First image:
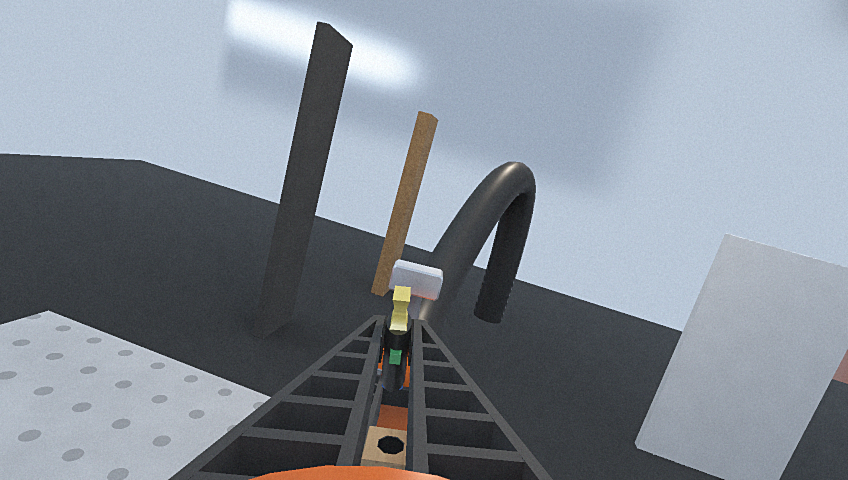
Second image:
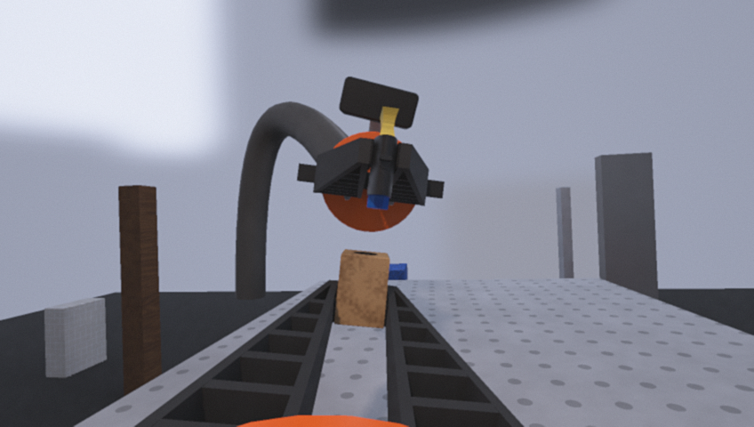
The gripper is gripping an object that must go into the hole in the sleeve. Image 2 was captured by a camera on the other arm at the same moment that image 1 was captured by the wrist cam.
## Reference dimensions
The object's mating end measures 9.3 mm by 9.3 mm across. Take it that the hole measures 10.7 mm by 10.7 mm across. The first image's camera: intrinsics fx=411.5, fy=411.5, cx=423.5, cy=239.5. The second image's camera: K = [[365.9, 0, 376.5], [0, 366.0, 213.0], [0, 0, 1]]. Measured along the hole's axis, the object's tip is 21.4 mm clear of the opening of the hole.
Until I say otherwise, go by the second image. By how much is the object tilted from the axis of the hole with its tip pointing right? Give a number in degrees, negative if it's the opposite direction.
-2

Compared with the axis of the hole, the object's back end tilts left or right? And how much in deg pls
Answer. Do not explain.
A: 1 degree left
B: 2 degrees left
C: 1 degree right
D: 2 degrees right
D

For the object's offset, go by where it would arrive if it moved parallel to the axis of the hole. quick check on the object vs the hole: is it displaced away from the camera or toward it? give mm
toward the camera, 10.2 mm

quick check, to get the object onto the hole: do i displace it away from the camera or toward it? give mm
away from the camera, 10.2 mm

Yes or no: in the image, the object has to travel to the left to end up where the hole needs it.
Yes

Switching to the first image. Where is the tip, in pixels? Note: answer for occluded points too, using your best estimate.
x=392, y=385

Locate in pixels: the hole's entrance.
x=390, y=444

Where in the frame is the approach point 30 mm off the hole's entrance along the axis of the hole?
x=399, y=380

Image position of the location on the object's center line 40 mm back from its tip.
x=401, y=299

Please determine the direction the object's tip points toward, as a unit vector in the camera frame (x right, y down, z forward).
[-0.11, 0.97, 0.20]

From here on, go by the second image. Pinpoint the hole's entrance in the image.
x=365, y=253

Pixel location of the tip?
x=377, y=208

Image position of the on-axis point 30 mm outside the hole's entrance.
x=371, y=190

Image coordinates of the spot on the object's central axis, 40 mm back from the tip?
x=388, y=119

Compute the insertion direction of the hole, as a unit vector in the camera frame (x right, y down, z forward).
[-0.10, 1.00, 0.00]

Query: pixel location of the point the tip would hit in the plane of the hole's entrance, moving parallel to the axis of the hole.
x=372, y=256

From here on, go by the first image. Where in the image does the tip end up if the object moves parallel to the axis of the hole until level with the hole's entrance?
x=386, y=428
